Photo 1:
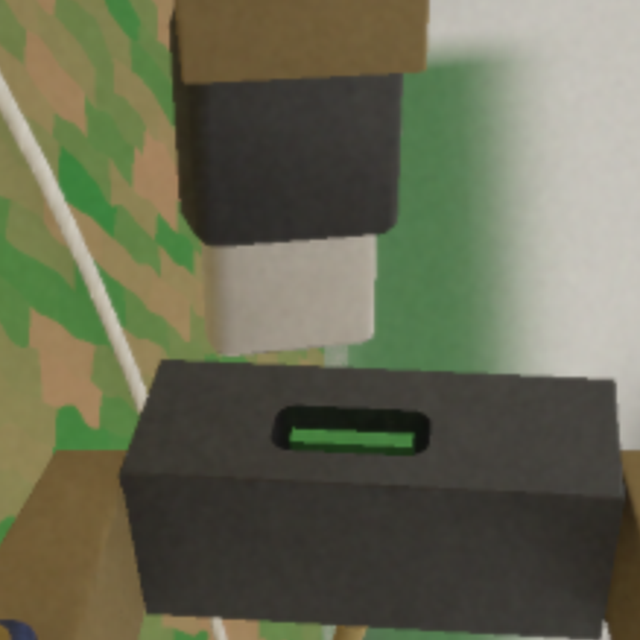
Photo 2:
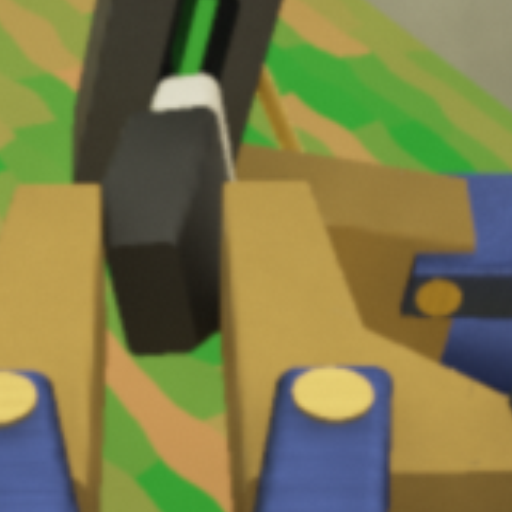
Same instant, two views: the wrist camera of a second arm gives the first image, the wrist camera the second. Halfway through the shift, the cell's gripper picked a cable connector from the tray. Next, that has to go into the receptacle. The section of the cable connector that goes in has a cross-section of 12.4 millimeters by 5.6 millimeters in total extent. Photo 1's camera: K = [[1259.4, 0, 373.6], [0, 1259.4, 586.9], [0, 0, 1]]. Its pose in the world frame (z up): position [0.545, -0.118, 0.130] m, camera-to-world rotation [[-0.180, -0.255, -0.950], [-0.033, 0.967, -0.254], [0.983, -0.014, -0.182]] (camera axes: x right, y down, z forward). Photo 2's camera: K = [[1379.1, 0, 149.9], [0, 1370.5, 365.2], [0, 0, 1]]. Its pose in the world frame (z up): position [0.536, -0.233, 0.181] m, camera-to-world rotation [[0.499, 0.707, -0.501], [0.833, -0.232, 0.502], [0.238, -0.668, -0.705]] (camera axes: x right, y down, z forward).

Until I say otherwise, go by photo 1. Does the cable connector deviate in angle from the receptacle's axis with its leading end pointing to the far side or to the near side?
near side

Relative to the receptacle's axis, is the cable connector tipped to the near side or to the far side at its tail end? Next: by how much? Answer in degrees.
11° to the far side

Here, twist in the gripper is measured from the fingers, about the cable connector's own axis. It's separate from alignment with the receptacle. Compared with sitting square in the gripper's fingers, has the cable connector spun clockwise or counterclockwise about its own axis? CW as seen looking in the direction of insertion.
counterclockwise

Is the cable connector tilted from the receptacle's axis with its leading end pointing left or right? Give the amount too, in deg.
3° left

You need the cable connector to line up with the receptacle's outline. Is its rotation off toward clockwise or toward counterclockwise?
It's off toward counterclockwise.

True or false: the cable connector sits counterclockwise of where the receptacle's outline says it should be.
True.
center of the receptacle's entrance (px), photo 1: (351, 430)
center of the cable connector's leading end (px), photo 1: (289, 336)
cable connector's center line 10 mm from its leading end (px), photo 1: (288, 205)
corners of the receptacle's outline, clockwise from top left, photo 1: (278, 404), (432, 411), (428, 457), (267, 449)
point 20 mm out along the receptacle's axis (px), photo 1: (344, 202)
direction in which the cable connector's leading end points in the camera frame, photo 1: [-0.03, 0.83, 0.56]
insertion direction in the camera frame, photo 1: [0.01, 0.71, 0.71]
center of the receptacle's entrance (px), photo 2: (196, 48)
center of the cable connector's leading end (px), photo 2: (197, 138)
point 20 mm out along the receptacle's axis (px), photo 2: (211, 157)
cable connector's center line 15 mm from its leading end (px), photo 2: (174, 218)
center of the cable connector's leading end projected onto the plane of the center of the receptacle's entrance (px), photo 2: (191, 90)
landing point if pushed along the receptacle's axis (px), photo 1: (296, 431)
